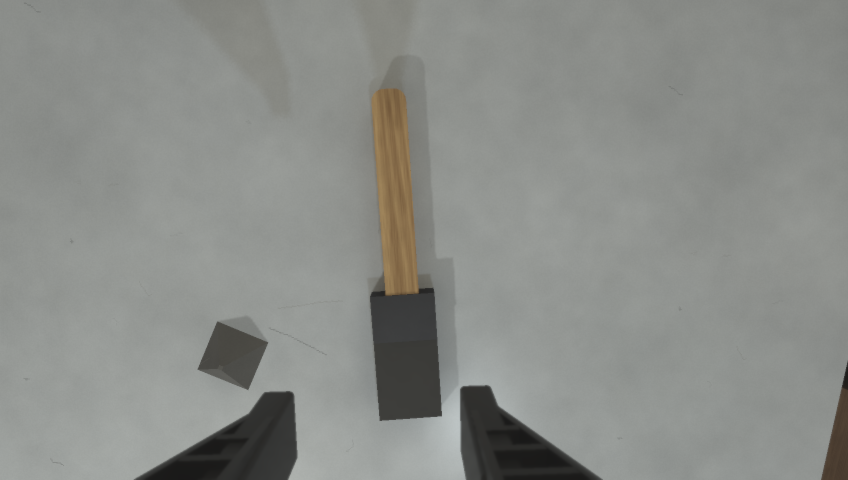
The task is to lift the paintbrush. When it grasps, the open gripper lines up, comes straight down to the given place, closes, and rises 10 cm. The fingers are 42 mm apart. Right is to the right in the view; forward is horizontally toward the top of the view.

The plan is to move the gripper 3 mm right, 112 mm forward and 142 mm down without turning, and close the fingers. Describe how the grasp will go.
It's held firmly, and lifts cleanly.

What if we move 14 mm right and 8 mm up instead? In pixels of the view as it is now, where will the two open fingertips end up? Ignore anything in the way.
[347, 441] and [521, 435]

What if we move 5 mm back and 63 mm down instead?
[335, 356] and [443, 353]

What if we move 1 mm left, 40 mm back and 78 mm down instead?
[340, 422] and [438, 419]

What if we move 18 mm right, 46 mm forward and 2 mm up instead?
[364, 247] and [536, 243]
